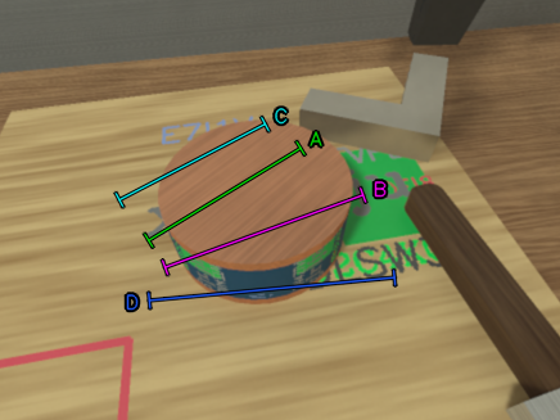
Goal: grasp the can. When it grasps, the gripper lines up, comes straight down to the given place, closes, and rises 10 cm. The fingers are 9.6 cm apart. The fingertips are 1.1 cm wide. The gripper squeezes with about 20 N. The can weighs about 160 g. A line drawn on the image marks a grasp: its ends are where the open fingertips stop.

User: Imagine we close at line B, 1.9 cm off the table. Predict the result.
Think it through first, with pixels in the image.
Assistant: Open fingertips: (165, 267) and (363, 195)
Way in: clear.
The fingers overlap it by 1.6 cm from their tips.
Width at the pads: 8.1 cm
Once gripped, the pads press on it about 15° from head-on.
Weight: about 160 g
Center of mass: (257, 204), 1.6 cm horizontally from the middle of where it's gripped
The pads can hold that.
Answer: It's held firmly, and lifts cleanly.
